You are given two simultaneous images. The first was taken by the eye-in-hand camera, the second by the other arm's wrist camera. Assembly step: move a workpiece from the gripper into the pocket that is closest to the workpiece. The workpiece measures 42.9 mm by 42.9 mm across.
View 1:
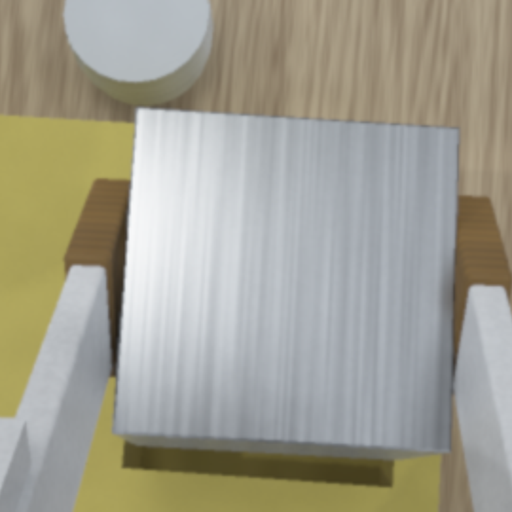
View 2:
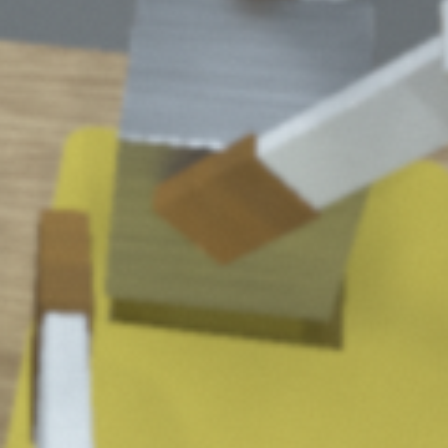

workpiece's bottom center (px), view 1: x=274, y=324
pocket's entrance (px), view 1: x=266, y=343
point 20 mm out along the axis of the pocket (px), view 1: x=264, y=325
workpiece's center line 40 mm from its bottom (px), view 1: x=289, y=277
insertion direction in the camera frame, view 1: [0.02, 0.15, 0.99]
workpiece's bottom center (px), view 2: x=219, y=229
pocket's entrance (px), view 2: x=231, y=247
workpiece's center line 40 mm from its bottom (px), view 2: x=249, y=71
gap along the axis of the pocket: 3.8 mm
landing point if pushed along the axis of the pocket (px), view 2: x=217, y=241
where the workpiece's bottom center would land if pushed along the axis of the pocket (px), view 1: x=274, y=327
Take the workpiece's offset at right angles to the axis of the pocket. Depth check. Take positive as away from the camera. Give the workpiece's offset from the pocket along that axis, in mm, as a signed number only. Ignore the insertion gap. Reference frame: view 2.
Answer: +1.0
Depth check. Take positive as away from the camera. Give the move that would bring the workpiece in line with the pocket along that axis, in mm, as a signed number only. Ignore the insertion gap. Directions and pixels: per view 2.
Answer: -1.0
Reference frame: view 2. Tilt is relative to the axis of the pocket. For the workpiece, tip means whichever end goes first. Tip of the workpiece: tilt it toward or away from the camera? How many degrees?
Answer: Away, 3.0°
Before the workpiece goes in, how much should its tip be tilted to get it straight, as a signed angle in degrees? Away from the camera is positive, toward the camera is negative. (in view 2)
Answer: +3.0°
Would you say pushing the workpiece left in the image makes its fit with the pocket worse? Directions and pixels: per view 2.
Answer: Yes
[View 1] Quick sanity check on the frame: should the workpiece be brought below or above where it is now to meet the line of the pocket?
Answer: Below
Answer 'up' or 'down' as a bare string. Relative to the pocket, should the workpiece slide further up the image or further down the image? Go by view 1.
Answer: down
